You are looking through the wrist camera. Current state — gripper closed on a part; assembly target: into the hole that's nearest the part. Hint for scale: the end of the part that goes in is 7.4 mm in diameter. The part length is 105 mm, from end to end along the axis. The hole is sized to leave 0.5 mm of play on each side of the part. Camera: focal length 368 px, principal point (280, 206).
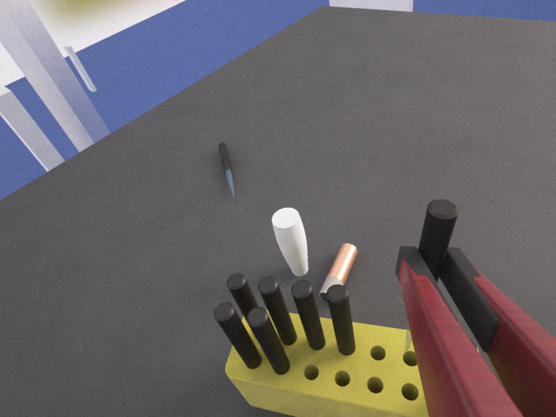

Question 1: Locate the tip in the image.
(406, 351)

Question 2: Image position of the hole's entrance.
(410, 358)

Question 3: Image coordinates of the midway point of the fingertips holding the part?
(426, 260)

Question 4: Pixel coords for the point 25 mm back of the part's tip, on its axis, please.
(412, 327)

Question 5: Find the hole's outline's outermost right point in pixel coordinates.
(419, 360)

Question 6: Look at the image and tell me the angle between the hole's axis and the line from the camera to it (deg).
23

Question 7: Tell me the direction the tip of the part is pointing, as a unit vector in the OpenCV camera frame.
[0.11, 0.74, 0.67]

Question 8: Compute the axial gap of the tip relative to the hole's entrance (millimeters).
5

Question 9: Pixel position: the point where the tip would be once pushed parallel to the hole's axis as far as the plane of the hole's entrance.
(405, 355)

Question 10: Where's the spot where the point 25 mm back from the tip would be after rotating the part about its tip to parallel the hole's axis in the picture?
(407, 329)

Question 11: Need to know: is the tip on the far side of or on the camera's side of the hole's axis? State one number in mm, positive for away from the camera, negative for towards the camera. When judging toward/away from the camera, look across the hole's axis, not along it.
+1

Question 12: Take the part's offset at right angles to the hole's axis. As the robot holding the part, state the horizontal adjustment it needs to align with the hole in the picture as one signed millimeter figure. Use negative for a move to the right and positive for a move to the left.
-3 mm

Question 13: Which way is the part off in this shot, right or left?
It's off to the left.

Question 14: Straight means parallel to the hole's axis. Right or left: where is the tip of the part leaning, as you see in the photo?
left

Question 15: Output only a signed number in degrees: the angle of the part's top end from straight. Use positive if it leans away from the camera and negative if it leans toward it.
4

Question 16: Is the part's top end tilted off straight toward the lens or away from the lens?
Away from the lens, 4 degrees.

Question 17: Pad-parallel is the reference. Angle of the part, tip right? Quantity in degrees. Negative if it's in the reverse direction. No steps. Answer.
+7

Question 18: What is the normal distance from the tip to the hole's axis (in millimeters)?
3
